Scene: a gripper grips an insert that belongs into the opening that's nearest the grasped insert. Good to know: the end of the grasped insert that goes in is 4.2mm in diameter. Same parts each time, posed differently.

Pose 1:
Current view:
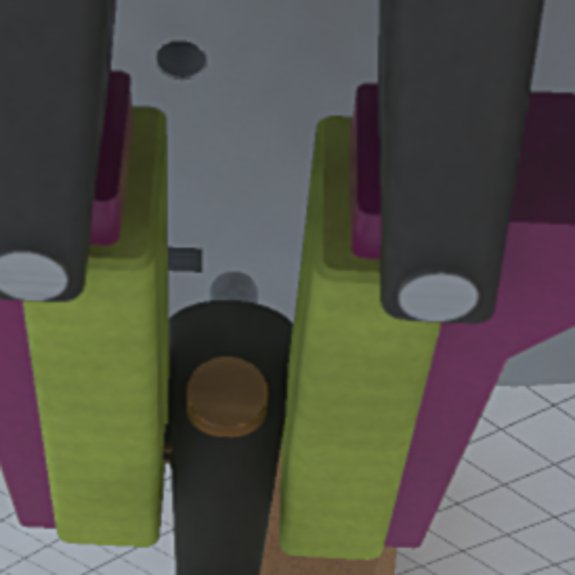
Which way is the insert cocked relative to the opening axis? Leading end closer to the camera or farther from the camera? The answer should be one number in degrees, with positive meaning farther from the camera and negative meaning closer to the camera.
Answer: -4.6

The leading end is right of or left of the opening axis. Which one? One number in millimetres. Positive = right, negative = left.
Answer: 6.2
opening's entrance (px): (180, 60)
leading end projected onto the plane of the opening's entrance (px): (246, 55)
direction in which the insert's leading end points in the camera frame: [0.06, -0.87, 0.49]

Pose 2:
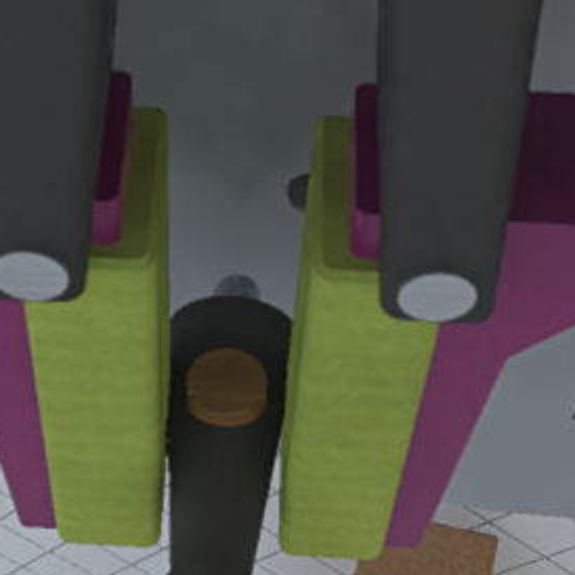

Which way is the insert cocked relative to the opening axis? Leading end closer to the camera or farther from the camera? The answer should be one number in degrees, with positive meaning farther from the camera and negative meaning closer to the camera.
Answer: 0.1

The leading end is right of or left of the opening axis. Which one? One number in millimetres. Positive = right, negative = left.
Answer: -6.2
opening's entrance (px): (313, 193)
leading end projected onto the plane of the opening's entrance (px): (240, 234)
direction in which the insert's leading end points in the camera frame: [0.09, -0.82, 0.56]

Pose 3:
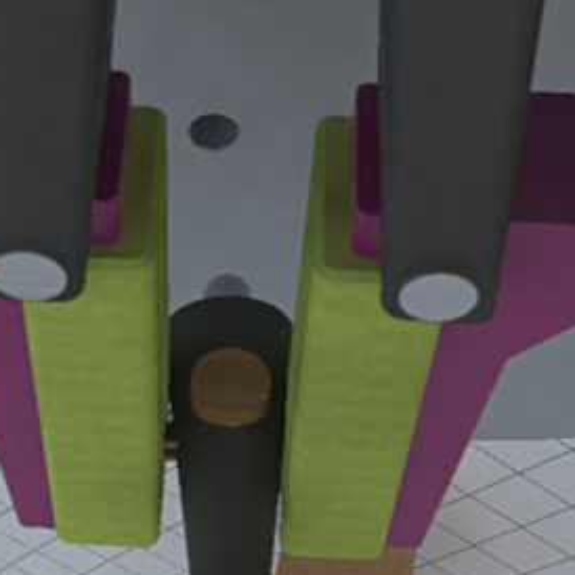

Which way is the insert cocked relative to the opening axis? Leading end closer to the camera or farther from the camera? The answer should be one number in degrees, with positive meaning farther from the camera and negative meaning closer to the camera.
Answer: 0.1

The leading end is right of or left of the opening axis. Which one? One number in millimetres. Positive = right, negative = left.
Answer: 1.7
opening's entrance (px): (213, 133)
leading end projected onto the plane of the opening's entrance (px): (232, 114)
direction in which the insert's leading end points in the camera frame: [0.00, -0.82, 0.57]

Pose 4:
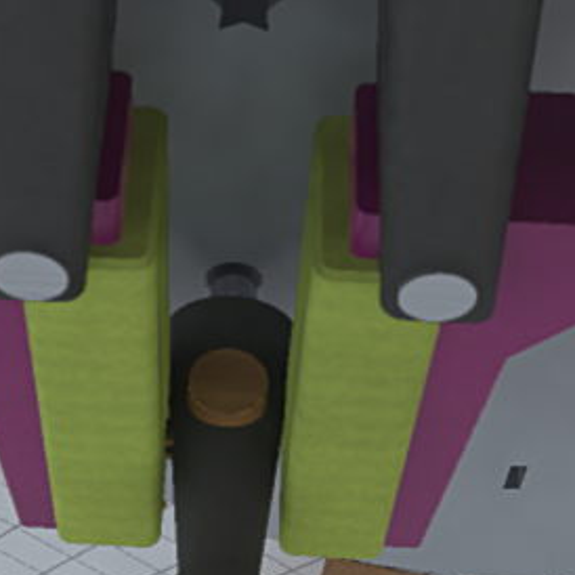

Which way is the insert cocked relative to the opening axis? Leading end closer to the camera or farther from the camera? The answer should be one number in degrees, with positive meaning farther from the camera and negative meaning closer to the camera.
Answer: 0.0

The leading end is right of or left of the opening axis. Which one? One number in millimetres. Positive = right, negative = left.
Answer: 0.0
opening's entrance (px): (233, 281)
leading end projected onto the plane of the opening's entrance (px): (233, 281)
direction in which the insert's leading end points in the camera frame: [0.05, -0.82, 0.56]

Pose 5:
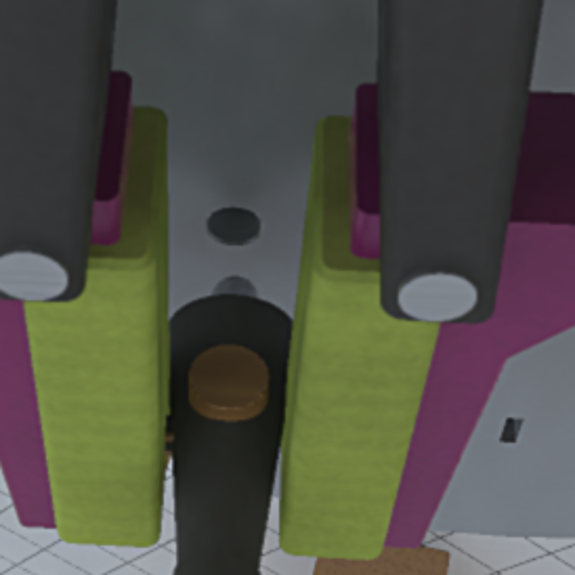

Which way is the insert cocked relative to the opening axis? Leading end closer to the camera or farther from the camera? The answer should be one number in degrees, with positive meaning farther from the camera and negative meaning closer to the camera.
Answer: 2.3

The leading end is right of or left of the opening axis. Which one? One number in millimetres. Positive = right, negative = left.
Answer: 0.4
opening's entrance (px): (234, 226)
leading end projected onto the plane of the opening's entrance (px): (238, 239)
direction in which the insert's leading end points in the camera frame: [0.06, -0.80, 0.60]

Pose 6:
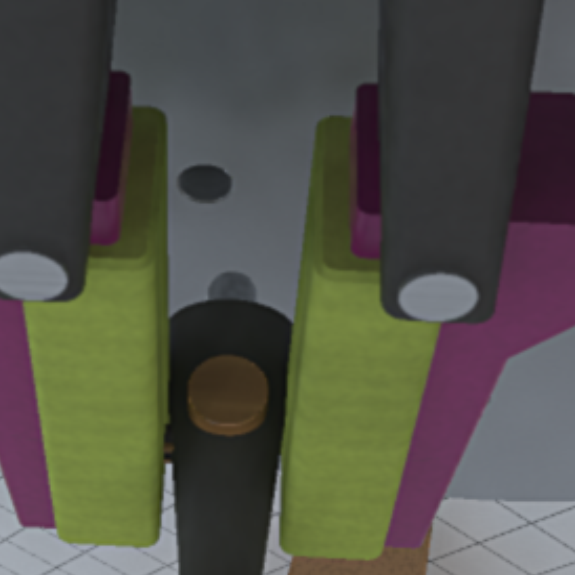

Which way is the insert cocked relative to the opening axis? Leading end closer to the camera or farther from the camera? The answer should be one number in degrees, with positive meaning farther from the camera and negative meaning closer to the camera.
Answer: -4.0

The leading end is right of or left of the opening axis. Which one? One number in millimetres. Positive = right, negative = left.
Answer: 2.9
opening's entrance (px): (205, 184)
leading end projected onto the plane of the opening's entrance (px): (237, 191)
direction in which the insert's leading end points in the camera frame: [0.04, -0.86, 0.51]
